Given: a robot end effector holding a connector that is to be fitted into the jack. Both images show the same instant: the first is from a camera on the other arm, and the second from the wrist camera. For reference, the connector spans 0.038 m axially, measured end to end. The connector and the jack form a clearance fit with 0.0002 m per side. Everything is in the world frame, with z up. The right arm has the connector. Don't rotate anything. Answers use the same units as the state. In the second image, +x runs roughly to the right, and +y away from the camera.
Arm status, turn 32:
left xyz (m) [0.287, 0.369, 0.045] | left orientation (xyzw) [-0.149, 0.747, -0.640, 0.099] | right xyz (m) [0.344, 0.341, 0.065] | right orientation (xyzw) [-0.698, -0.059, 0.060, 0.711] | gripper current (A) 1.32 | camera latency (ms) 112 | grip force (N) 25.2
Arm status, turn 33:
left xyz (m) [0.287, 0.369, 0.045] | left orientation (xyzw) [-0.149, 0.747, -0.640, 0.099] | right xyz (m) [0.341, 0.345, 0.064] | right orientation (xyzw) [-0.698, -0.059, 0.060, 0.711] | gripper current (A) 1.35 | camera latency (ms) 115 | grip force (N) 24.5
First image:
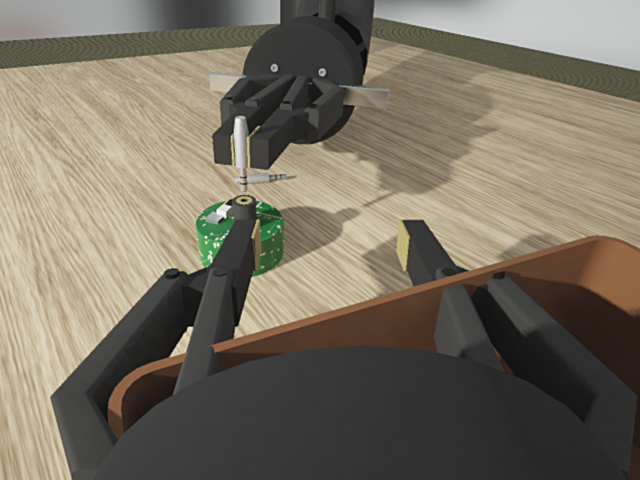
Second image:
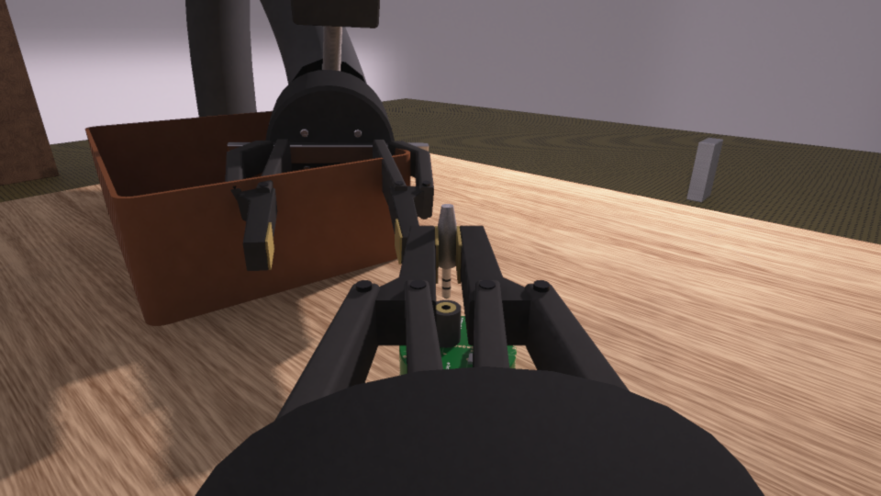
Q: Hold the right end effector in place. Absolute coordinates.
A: [0.341, 0.345, 0.064]
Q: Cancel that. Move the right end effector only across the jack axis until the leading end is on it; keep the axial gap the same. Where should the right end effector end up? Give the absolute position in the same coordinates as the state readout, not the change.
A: [0.341, 0.346, 0.064]
